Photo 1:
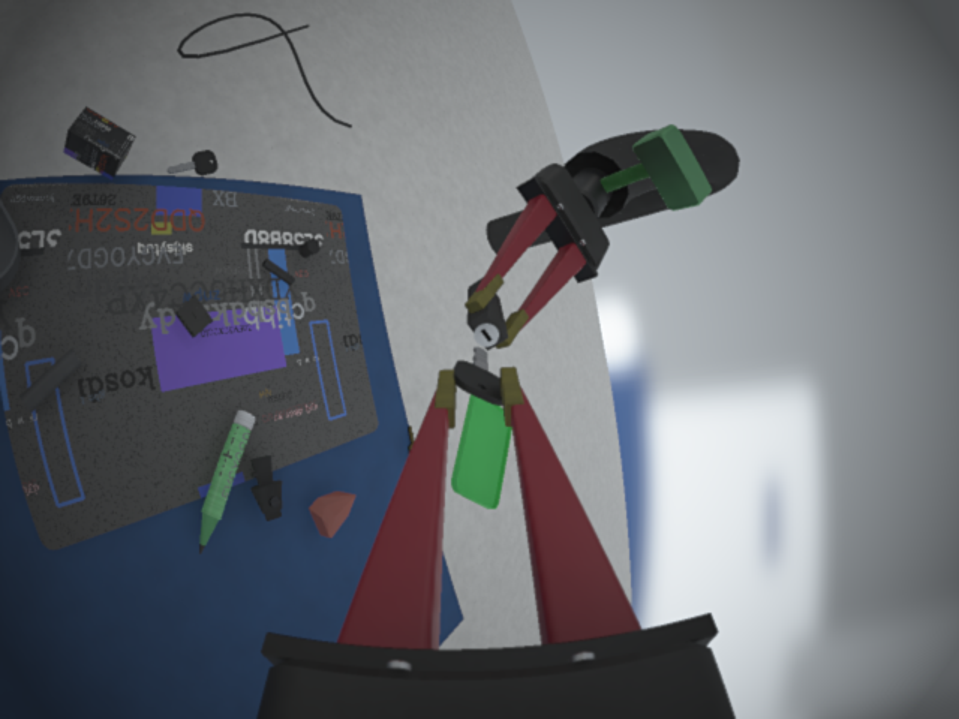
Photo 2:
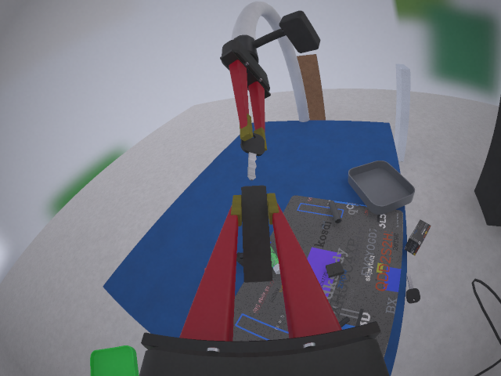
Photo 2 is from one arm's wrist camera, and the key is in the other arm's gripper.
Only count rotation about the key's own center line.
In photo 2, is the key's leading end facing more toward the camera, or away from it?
toward
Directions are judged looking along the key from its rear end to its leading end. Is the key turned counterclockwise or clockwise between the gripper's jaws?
clockwise
